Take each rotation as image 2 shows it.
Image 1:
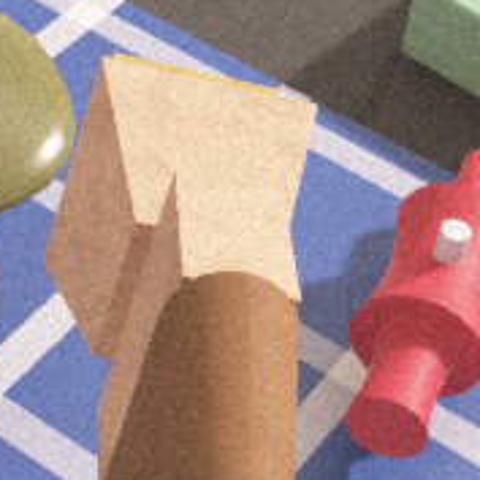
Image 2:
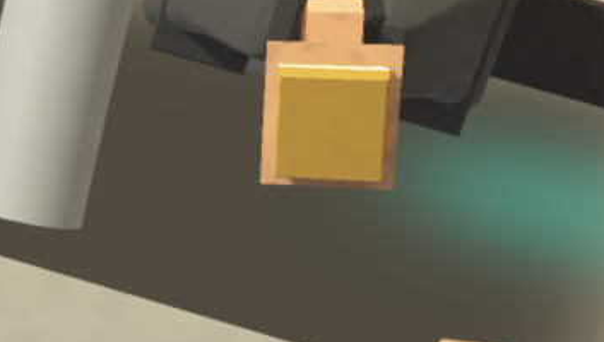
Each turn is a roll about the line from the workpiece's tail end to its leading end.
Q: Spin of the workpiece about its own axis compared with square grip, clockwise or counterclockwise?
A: Counterclockwise
